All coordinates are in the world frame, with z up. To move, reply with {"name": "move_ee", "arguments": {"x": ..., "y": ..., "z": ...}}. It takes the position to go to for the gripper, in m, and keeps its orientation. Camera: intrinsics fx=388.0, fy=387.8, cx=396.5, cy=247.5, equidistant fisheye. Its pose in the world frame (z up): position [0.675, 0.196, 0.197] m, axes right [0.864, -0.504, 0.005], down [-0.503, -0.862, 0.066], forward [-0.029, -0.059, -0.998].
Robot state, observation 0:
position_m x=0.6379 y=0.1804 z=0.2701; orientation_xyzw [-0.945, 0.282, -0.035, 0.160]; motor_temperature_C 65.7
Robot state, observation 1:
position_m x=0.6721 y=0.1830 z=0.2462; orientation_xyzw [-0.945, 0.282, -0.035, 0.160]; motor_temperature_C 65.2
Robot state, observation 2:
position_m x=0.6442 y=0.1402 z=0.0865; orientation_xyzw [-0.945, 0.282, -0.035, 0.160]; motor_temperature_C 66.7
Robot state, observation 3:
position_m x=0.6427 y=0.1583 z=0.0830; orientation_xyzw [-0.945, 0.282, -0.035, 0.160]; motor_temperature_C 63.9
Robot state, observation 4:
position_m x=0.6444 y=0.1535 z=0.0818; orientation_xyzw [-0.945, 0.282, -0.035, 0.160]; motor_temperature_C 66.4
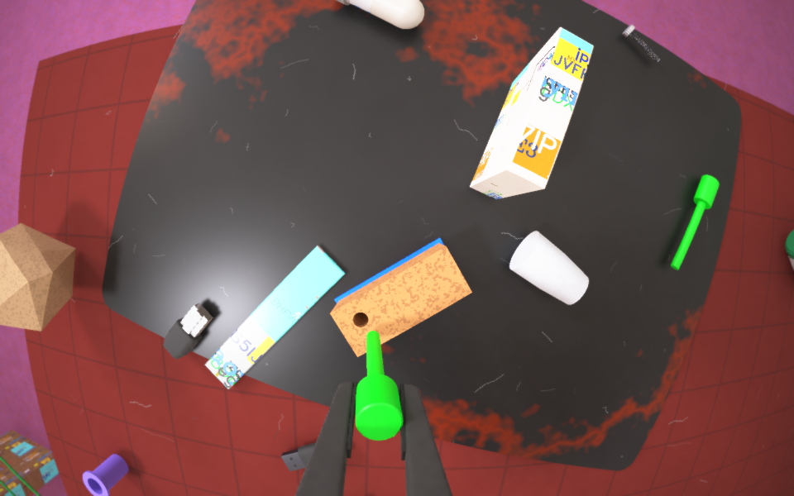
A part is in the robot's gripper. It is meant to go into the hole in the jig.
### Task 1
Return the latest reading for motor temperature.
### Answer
66.4 C
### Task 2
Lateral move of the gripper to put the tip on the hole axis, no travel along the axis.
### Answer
{"name": "move_ee", "arguments": {"x": 0.6426, "y": 0.1617, "z": 0.0818}}
